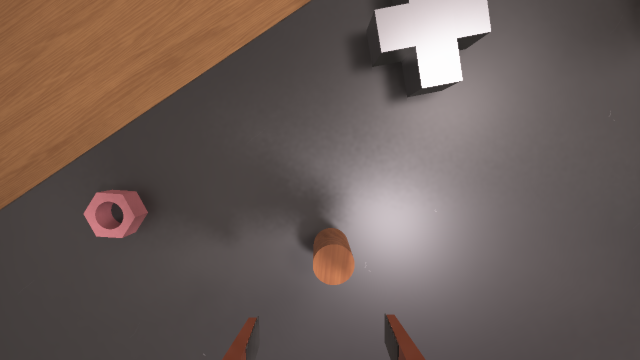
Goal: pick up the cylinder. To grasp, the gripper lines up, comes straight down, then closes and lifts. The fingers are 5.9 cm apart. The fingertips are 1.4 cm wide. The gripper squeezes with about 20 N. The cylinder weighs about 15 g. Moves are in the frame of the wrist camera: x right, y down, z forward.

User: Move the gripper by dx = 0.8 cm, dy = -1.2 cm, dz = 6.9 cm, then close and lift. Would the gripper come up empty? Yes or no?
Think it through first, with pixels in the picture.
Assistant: Open fingertips: [290, 264] and [375, 263]
Their height above the table: 2.7 cm
Way in: clear.
The fingers overlap it by 1.5 cm from their tips.
Width at the pads: 2.6 cm
Once gripped, the pads press on it head-on.
Weight: about 15 g
Center of mass: [332, 253], 0.6 cm horizontally from the middle of where it's gripped
The pads can hold that.
Answer: No
